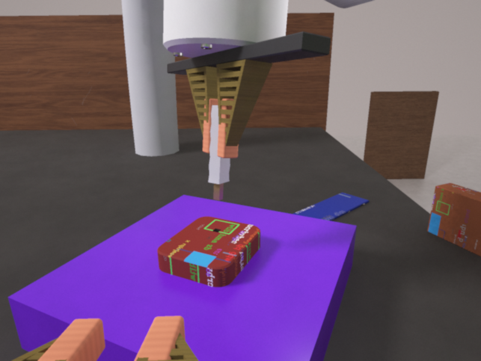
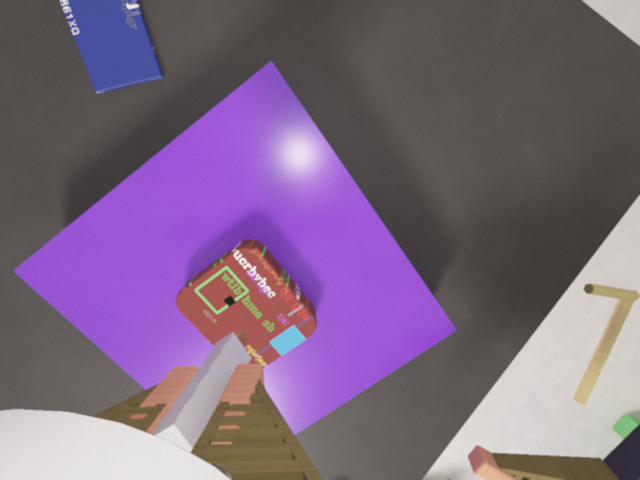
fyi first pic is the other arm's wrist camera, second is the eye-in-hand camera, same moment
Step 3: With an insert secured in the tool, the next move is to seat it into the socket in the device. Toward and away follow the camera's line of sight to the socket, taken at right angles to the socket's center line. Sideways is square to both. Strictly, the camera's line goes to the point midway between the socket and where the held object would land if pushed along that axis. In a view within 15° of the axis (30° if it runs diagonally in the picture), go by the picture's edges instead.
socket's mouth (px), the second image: [229, 301]
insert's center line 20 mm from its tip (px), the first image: [219, 162]
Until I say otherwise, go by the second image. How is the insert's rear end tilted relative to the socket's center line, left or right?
left
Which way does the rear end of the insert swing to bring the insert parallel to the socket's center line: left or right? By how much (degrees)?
right, 7 deg
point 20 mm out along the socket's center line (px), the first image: [215, 198]
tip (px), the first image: [218, 199]
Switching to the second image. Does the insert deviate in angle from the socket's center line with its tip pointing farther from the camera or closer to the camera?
farther
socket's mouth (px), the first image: [216, 230]
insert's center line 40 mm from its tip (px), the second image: [195, 416]
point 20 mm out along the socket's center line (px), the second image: [218, 326]
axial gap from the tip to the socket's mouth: 23.2 mm
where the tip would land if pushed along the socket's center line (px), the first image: [219, 237]
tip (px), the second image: [241, 336]
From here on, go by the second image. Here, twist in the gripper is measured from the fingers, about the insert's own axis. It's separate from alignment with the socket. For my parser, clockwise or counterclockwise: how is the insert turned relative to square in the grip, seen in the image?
counterclockwise
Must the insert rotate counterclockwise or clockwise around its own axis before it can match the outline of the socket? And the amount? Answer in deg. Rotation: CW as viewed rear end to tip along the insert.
Unclear from this view: probably between 14 deg clockwise and 16 deg counterclockwise. I'd look again from closer, or from another side.
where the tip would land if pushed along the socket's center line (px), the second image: [251, 305]
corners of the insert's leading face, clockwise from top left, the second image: [234, 335], [243, 329], [249, 338], [240, 343]
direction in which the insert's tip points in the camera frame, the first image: [-0.06, 0.98, 0.20]
